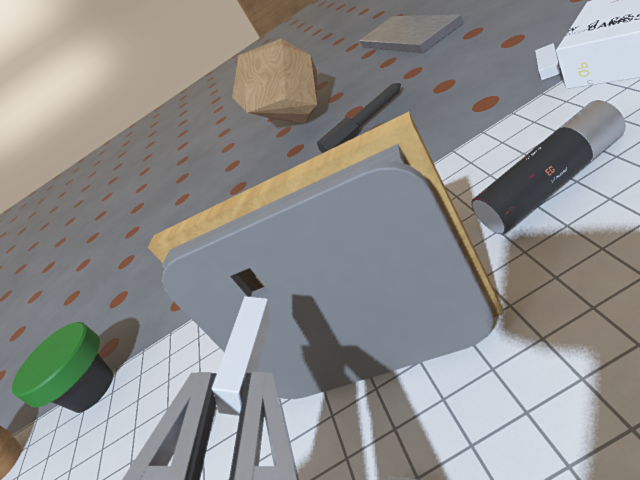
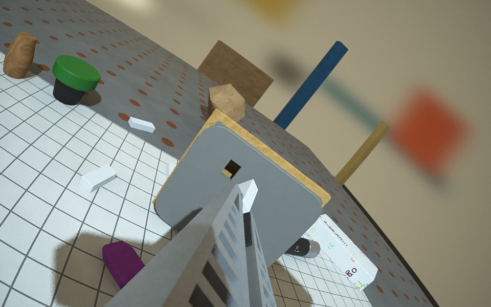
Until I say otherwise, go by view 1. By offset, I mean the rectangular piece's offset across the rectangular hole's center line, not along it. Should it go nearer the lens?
No

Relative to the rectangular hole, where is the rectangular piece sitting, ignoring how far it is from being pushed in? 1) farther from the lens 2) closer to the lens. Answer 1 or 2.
2

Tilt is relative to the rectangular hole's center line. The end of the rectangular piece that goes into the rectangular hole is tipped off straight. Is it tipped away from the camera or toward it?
toward

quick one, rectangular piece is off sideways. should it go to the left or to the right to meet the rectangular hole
to the left

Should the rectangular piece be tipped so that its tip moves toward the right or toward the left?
Its tip should move toward the left.

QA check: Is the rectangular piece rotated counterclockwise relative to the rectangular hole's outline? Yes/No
No

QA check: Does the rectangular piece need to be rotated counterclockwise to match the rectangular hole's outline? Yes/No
Yes
